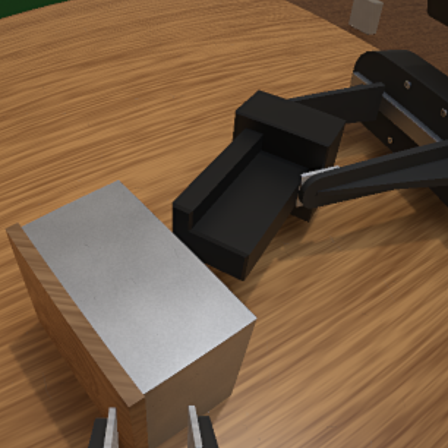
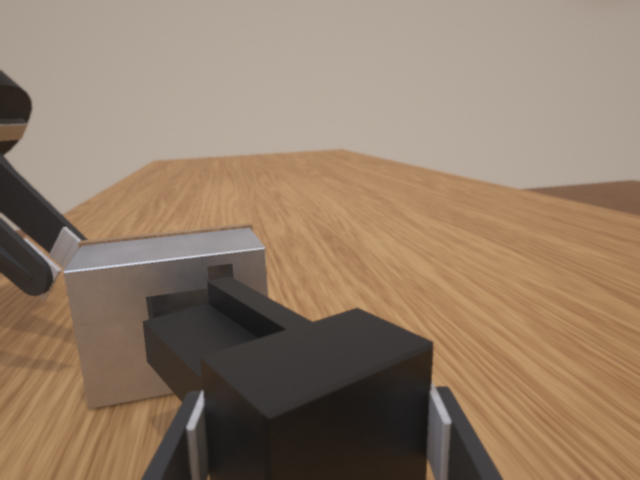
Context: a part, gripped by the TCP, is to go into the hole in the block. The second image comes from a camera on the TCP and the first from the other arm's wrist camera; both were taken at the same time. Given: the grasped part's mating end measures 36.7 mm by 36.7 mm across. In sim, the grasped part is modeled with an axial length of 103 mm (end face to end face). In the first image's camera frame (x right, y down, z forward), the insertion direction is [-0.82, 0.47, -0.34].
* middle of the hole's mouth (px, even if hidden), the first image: (167, 268)
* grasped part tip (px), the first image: (206, 252)
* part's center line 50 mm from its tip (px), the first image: (256, 190)
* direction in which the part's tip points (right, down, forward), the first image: [-0.56, 0.65, -0.52]
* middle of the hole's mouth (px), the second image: (193, 309)
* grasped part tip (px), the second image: (189, 327)
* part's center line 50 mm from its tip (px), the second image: (251, 379)
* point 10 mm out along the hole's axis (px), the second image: (194, 318)
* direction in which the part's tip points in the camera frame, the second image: [-0.61, -0.19, 0.77]
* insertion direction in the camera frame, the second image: [-0.29, -0.22, 0.93]
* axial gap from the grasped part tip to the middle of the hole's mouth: 18.9 mm
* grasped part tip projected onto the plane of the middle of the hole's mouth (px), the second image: (187, 311)
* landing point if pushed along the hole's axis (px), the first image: (171, 272)
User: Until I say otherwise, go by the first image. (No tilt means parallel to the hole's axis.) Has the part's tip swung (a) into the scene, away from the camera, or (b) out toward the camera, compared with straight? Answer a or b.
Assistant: b
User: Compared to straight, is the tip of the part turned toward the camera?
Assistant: Yes
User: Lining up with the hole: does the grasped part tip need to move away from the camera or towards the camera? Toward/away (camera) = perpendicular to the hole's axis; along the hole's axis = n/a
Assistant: away
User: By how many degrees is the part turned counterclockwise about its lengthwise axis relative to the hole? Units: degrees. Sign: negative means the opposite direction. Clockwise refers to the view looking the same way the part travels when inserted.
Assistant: -1.9
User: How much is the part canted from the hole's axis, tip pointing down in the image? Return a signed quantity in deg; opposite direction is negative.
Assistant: 16.5
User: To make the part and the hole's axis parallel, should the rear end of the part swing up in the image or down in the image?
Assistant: down
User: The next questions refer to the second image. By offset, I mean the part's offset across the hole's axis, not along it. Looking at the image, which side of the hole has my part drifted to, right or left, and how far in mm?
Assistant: Left, 2.4 mm
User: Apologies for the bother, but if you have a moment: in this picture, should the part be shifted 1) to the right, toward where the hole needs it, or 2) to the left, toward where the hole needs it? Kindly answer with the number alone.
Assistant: 1
